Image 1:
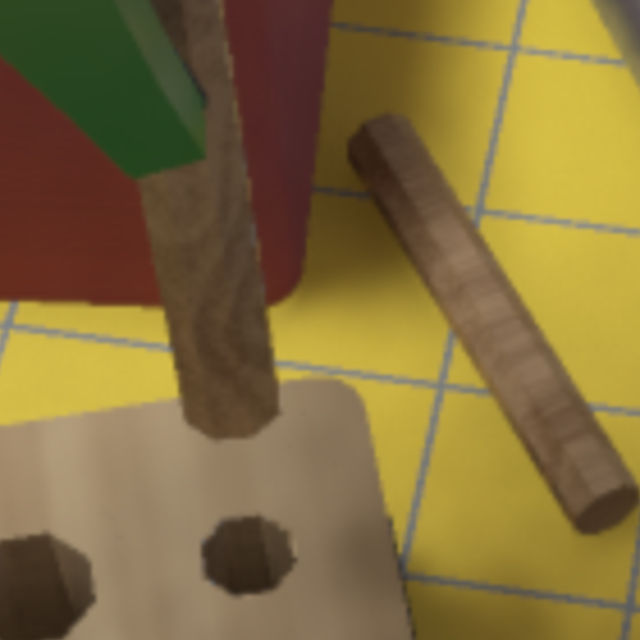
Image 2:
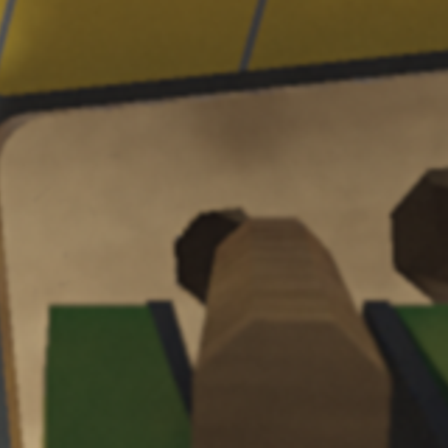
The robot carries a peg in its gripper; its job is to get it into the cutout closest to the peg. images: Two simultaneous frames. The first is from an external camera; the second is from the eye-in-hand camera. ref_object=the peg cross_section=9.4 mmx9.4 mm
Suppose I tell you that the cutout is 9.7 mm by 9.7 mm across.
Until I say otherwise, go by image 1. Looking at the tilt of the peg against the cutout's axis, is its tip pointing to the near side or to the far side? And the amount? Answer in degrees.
10° to the near side
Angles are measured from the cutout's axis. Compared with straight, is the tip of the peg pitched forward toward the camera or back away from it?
The tip is pitched forward toward the camera.
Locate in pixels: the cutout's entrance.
(247, 554)
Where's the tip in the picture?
(232, 404)
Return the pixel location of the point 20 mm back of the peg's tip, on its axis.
(206, 253)
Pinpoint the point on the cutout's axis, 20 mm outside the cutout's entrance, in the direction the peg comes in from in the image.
(228, 452)
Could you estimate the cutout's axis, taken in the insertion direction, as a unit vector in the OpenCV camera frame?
[-0.02, 0.45, 0.89]
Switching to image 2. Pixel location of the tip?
(272, 272)
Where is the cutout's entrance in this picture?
(223, 258)
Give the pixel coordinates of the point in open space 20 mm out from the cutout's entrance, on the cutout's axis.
(261, 277)
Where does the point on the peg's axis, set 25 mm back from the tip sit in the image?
(276, 308)
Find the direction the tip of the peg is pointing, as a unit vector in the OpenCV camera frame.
[0.18, -0.17, 0.97]
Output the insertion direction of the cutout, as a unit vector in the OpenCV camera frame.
[0.00, -0.16, 0.99]
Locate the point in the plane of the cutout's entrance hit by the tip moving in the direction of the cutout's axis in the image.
(218, 246)
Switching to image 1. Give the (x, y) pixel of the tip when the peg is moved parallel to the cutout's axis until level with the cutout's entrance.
(258, 549)
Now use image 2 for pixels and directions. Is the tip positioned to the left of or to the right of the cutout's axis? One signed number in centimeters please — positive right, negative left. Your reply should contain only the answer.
-0.05
